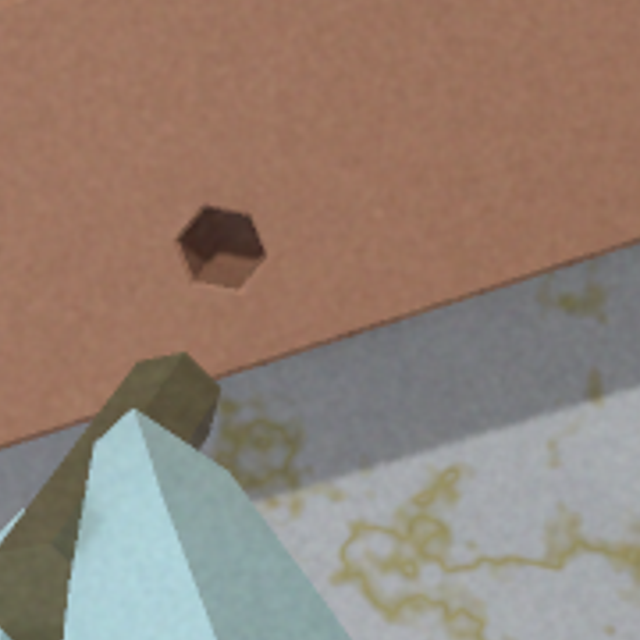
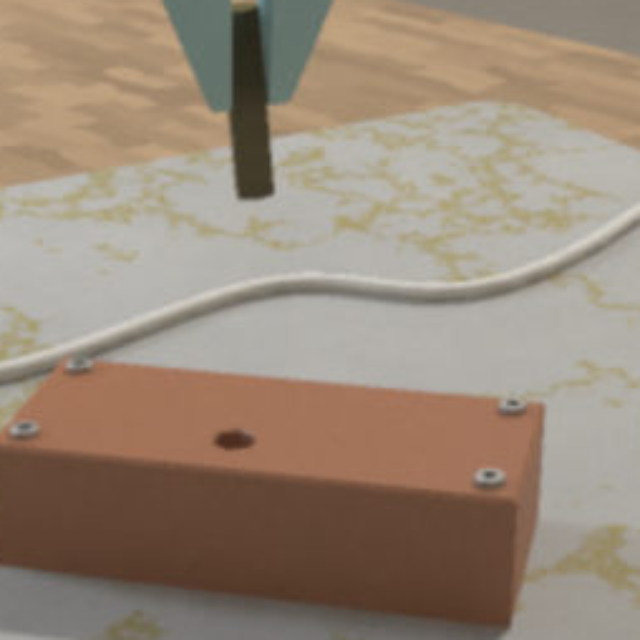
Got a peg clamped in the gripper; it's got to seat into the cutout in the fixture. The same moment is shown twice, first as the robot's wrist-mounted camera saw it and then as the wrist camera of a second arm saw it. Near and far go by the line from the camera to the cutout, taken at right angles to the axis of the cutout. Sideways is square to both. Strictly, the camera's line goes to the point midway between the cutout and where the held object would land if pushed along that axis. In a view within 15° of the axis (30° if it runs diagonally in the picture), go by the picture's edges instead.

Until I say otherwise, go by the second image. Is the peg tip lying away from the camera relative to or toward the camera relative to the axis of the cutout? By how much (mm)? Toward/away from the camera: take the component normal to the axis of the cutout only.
Toward, 0.2 mm
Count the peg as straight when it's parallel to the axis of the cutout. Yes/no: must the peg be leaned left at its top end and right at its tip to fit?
no
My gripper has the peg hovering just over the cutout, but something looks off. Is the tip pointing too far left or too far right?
Too far right.
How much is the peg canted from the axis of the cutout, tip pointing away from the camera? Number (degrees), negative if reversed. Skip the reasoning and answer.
-1
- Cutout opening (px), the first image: [221, 250]
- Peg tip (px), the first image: [173, 397]
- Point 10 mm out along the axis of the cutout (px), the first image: [204, 281]
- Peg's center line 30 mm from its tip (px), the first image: [43, 589]
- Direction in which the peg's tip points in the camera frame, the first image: [0.29, -0.30, 0.91]
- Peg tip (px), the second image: [255, 194]
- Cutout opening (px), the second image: [234, 439]
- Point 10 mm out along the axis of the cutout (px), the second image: [233, 388]
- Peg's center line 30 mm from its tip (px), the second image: [238, 14]
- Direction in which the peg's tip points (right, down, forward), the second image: [0.08, 0.89, 0.44]
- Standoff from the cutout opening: 45.8 mm
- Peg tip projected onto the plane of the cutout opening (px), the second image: [259, 439]
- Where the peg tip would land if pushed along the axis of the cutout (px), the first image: [262, 225]
